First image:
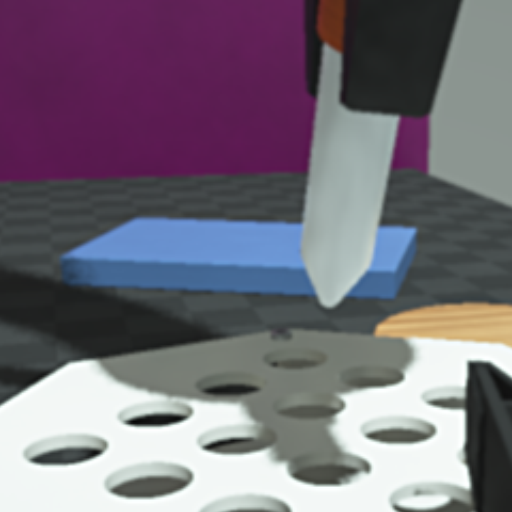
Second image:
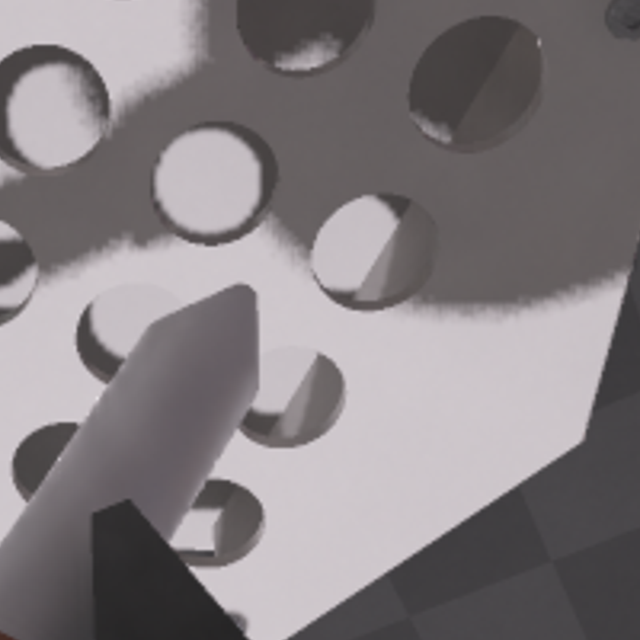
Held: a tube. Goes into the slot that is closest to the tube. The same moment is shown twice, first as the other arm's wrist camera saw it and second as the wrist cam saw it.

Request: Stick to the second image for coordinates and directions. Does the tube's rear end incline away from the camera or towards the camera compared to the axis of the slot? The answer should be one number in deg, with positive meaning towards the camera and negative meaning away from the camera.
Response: -8.8
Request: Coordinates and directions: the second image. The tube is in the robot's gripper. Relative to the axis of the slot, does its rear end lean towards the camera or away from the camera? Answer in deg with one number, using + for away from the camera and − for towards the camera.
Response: 8.8
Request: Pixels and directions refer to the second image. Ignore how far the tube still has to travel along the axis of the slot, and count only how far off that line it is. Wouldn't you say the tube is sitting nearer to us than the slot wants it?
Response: No
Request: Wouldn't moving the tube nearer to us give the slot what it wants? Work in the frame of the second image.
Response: Yes
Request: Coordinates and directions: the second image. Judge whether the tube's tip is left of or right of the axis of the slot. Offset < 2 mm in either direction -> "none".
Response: none
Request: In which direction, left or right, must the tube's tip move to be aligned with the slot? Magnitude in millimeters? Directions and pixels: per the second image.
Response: 1 mm left
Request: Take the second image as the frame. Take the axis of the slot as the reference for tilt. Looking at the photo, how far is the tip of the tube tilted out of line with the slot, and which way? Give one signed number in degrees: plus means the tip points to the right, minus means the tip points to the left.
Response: 28.0°
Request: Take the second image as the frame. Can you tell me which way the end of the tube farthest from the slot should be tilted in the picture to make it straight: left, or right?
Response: Right
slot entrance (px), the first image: [309, 405]
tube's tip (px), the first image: [328, 301]
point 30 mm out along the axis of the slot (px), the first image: [307, 258]
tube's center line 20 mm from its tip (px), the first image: [341, 220]
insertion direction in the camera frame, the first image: [-0.01, 0.92, 0.38]
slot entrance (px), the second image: [214, 185]
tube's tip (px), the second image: [243, 296]
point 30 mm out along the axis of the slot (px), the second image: [231, 301]
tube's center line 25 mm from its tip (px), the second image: [145, 450]
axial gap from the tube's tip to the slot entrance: 21 mm
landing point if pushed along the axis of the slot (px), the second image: [230, 214]
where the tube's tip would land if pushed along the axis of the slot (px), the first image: [329, 403]
